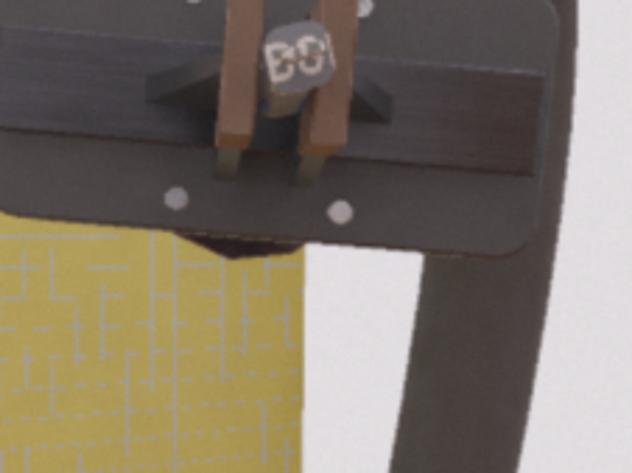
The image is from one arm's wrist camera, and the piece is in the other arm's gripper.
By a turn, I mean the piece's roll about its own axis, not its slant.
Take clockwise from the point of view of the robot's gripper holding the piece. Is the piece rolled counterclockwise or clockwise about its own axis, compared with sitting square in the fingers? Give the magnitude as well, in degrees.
Clockwise, 17°
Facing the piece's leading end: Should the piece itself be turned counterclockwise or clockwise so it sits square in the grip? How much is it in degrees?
Clockwise, 17°
